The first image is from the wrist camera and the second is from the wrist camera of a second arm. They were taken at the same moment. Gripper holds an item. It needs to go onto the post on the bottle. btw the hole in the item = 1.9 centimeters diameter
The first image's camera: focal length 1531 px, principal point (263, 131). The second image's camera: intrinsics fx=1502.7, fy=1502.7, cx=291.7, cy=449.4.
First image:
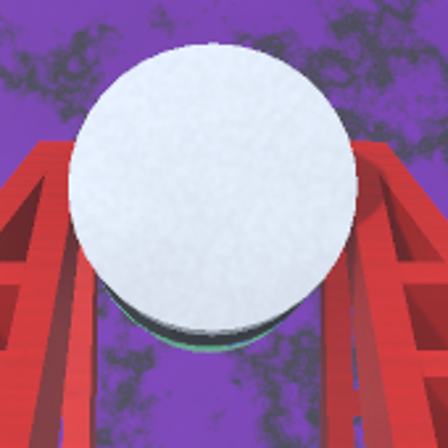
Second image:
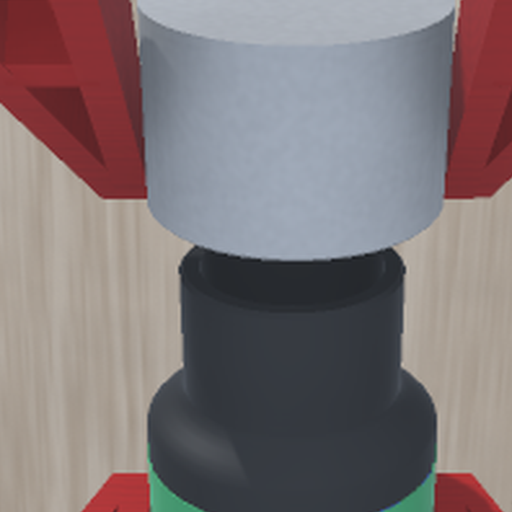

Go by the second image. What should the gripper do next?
It's lined up and straight, so push it straight on.
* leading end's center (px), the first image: (212, 206)
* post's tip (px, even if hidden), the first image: (209, 210)
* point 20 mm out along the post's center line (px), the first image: (209, 183)
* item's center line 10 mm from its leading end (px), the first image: (212, 193)
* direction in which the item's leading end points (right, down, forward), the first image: [-0.04, 0.16, 0.99]
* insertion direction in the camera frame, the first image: [-0.03, 0.16, 0.99]
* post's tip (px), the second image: (292, 263)
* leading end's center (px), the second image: (295, 199)
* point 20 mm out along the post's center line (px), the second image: (292, 13)
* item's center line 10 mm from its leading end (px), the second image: (295, 73)
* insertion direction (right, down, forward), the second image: [0.00, 0.85, 0.53]
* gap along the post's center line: 0.0056 m
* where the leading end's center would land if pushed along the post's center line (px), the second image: (295, 265)
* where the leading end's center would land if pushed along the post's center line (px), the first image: (212, 212)
